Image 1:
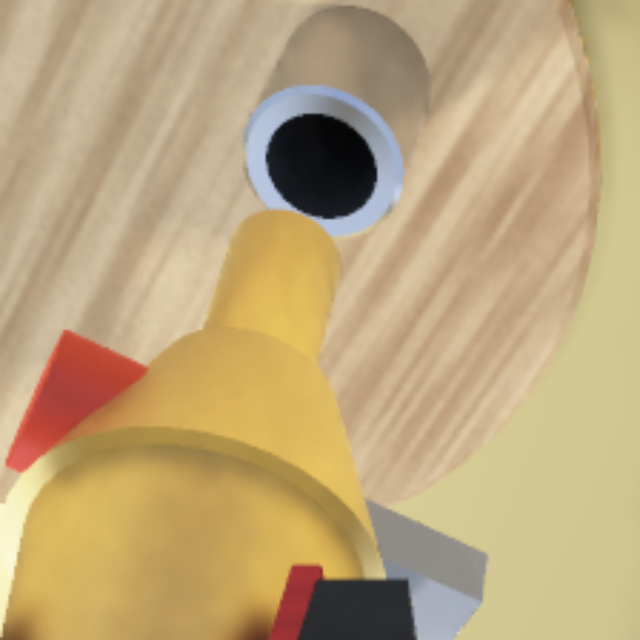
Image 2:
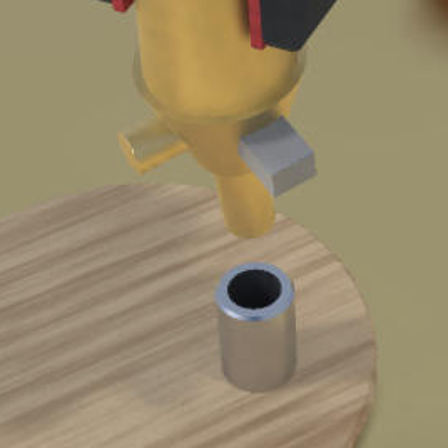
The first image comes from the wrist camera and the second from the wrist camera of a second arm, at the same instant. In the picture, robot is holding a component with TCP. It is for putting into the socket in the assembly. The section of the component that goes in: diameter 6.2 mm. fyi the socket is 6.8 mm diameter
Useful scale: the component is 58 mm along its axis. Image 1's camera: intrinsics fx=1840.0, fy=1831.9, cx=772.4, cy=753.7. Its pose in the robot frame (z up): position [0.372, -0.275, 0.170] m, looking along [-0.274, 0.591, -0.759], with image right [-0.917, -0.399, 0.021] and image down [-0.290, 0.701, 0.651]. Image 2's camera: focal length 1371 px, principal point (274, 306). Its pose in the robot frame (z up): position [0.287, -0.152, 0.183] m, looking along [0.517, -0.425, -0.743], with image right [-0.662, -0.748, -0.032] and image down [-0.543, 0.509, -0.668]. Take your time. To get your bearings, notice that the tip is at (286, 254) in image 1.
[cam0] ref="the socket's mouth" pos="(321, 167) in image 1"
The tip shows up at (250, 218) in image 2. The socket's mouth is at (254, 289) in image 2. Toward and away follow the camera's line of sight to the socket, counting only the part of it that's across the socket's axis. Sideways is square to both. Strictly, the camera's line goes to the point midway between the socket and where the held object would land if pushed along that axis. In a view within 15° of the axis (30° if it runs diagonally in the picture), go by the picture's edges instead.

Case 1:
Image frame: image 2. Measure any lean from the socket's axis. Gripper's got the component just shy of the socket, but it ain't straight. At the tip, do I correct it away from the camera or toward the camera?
Toward

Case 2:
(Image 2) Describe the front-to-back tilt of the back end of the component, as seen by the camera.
Leaning toward the camera

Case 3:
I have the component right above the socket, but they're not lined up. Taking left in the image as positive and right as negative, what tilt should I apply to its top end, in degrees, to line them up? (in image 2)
-4.5°

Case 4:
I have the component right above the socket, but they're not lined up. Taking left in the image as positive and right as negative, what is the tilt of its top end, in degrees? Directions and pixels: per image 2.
4.5°

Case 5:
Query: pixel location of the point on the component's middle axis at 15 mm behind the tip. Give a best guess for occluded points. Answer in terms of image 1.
(239, 422)

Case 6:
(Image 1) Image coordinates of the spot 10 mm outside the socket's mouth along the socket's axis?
(293, 237)

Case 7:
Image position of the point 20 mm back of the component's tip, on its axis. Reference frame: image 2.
(227, 101)

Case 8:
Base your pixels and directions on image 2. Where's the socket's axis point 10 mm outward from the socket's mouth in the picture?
(250, 231)

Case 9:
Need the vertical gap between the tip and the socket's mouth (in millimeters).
12.1

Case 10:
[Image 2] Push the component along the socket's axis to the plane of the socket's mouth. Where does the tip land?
(254, 289)

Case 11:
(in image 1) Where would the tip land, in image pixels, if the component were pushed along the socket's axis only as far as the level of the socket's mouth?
(322, 167)

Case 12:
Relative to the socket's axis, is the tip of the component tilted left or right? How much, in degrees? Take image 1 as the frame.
3.6° left

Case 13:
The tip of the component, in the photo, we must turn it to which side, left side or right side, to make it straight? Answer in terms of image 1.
right
